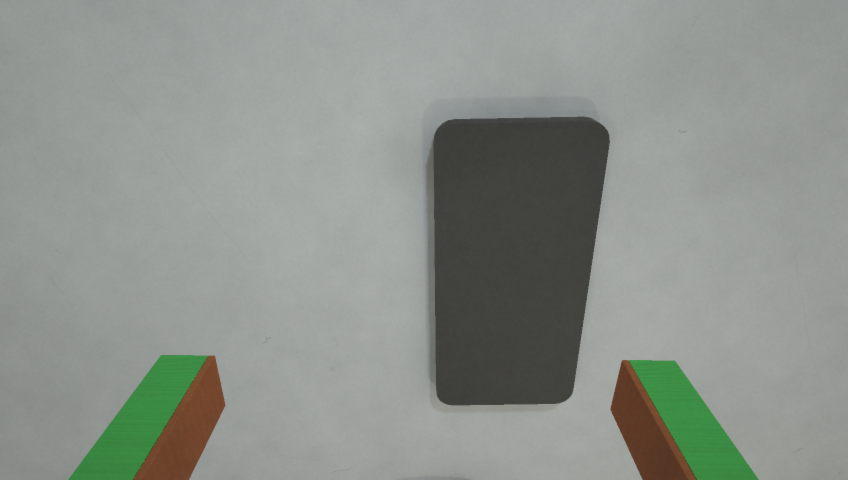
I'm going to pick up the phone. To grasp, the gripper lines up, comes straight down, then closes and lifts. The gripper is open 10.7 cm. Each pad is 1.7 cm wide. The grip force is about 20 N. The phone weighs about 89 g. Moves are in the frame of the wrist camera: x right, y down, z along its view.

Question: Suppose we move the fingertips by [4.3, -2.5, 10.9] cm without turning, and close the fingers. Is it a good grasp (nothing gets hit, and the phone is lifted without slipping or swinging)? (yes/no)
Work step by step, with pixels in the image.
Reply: Open fingertips: [399, 265] and [616, 268]
Their height above the table: 0.5 cm
Way in: clear.
The fingers overlap it by 0.5 cm from their tips.
Width at the pads: 7.5 cm
Once gripped, the pads press on it head-on.
Weight: about 89 g
Center of mass: [510, 278], 0.7 cm horizontally from the middle of where it's gripped
The pads can hold that.
Answer: yes
